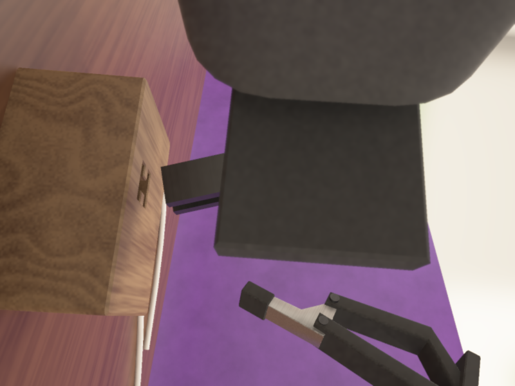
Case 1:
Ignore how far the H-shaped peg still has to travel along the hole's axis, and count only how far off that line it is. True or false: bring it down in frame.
False
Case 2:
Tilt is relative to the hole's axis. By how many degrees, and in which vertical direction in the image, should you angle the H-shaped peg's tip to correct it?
16° up
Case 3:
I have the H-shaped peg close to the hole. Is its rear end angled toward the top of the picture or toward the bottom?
Top
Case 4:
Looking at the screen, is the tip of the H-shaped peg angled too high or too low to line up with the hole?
Too low
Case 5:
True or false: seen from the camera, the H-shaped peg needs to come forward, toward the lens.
False
